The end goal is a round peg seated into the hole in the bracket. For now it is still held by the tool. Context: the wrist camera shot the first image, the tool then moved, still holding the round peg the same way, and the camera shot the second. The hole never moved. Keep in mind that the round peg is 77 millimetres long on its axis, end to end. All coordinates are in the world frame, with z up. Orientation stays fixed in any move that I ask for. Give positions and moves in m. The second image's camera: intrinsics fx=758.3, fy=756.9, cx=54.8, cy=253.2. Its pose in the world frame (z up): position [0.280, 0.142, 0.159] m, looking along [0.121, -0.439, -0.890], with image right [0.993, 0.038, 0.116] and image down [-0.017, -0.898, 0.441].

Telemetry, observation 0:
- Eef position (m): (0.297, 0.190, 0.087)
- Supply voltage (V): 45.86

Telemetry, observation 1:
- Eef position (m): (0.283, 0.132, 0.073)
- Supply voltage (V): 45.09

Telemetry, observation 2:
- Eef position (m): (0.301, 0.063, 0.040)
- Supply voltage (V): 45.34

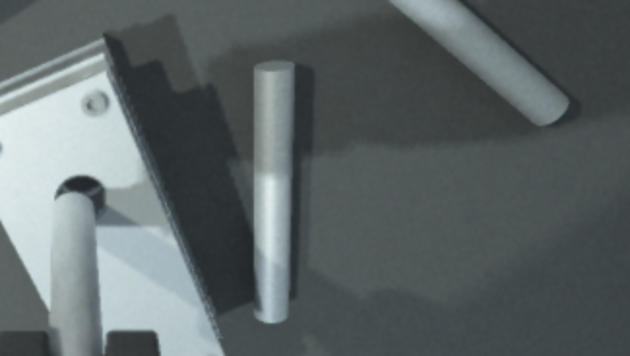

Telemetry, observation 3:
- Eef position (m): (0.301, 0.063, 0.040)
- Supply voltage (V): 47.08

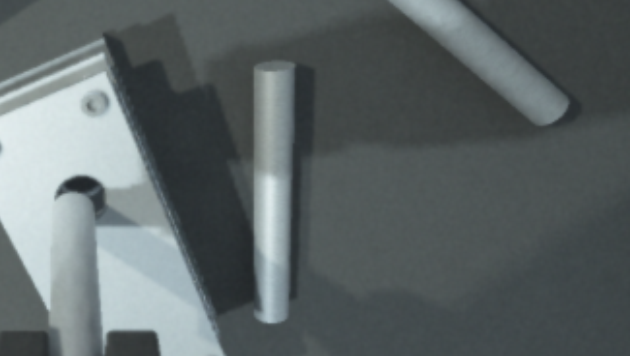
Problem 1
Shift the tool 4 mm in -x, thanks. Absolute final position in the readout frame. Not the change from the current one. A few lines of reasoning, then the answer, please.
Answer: Now at (0.301, 0.063, 0.040)
Move by (-0.004, 0.000, 0.000)
x: 0.301 - 0.004 = 0.297
y: 0.063 + 0.000 = 0.063
z: 0.040 + 0.000 = 0.040
=> (0.297, 0.063, 0.040)
